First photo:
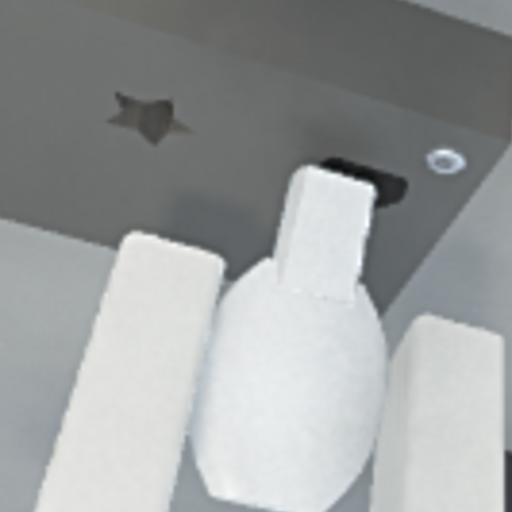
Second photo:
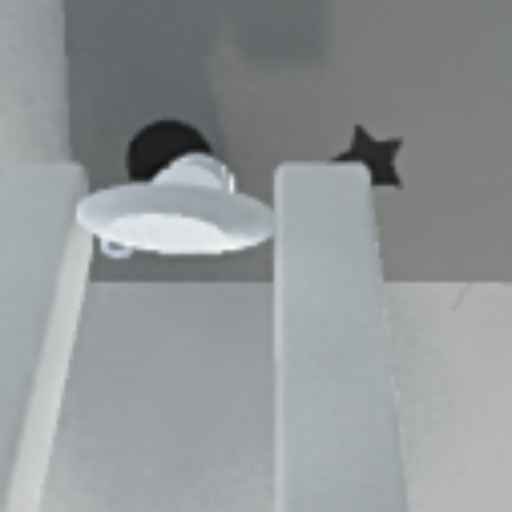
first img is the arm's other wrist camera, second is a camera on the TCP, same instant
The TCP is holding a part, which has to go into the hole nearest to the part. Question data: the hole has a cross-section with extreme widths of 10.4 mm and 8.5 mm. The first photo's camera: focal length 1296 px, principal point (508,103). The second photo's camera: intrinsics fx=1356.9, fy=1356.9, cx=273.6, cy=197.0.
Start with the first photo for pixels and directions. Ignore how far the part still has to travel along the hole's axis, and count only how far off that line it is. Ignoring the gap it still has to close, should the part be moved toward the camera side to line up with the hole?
No
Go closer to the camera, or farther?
Farther.
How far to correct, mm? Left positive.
-3 mm
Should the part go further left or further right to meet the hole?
right
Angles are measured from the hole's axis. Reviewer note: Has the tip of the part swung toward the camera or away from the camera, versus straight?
The tip has swung 10° toward the camera.
